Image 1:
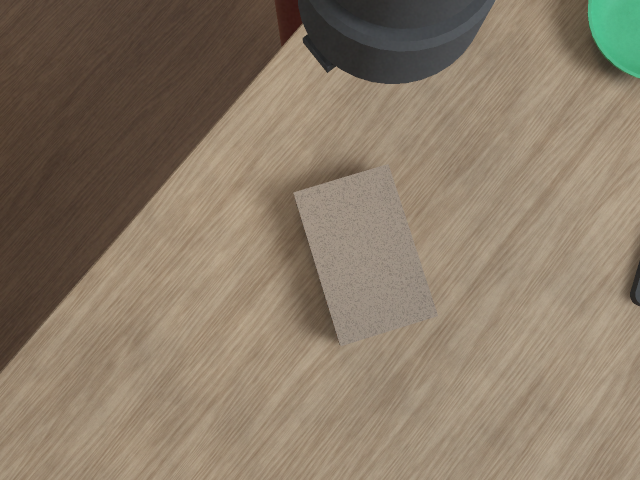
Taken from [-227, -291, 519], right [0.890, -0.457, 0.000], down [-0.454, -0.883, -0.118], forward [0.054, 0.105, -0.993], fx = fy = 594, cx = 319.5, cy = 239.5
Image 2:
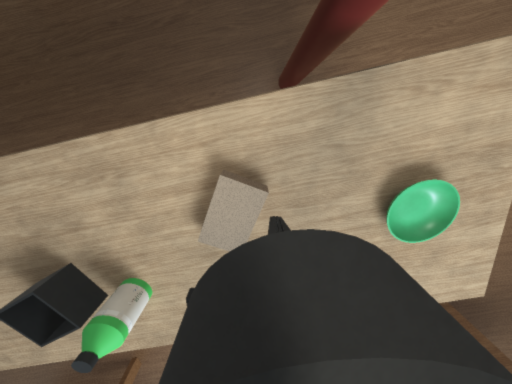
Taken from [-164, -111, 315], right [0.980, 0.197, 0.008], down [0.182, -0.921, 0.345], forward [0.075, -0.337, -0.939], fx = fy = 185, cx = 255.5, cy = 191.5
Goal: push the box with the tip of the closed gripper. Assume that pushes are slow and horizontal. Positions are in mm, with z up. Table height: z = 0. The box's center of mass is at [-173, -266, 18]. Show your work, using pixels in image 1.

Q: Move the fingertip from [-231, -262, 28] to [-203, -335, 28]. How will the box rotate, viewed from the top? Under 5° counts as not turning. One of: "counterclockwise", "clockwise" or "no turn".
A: Center of mass: [363, 255]
Path: [299, 281] to [370, 346]
Looking along the push, its line passes 52 mm right of the center of mass.
Pushing on the right turns it counterclockwise.
Answer: counterclockwise
